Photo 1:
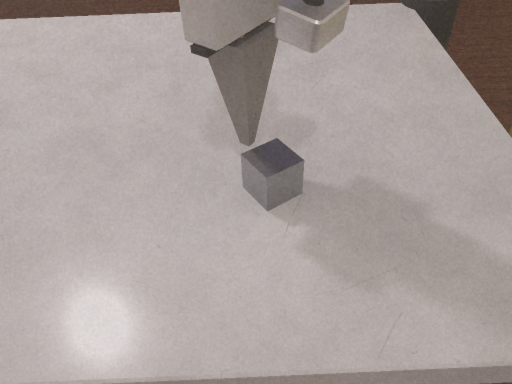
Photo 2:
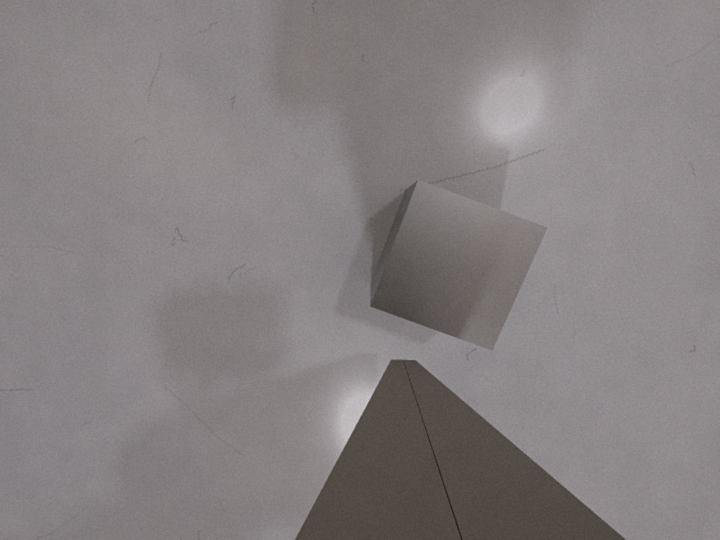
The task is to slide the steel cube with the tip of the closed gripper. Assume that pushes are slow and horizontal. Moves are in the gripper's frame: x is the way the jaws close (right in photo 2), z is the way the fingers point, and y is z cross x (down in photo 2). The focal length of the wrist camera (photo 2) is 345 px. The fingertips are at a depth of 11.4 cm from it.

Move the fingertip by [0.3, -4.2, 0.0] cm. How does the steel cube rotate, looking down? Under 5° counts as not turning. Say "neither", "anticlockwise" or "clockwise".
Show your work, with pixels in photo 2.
The push goes from [402, 373] to [415, 246].
In photo 2, it goes mostly up.
The center of mass is at [442, 259]. Projected to the push's height, it's at [448, 263].
The push's line passes left of the center of mass.
Pushing up, left of the center of mass, turns it clockwise.
Answer: clockwise

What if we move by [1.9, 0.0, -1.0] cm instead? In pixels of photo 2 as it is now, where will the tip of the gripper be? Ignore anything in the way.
[470, 389]

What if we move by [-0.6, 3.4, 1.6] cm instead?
[380, 435]
